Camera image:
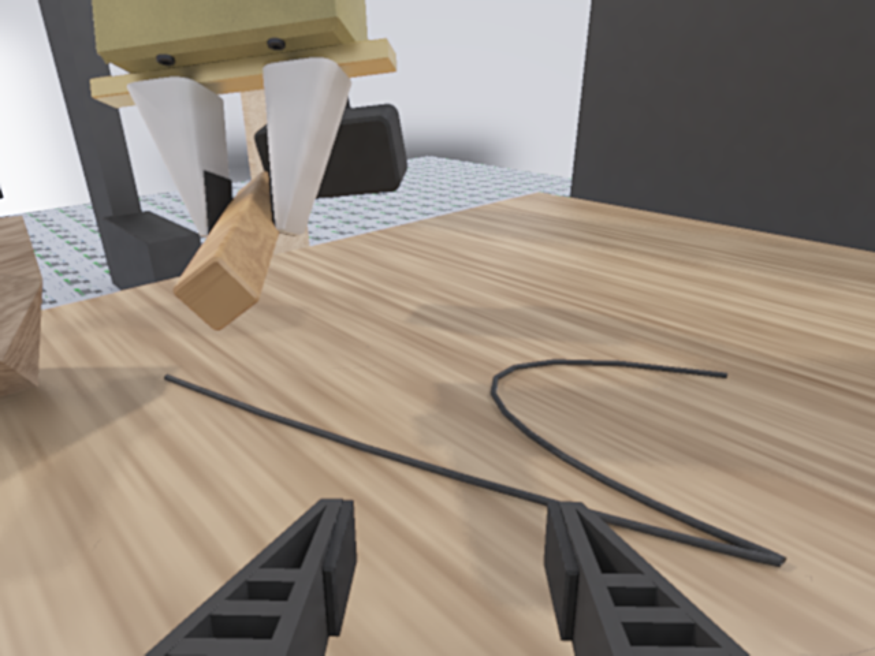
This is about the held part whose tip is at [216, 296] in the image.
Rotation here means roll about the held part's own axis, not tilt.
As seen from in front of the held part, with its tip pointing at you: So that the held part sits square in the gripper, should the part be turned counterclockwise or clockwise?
Clockwise
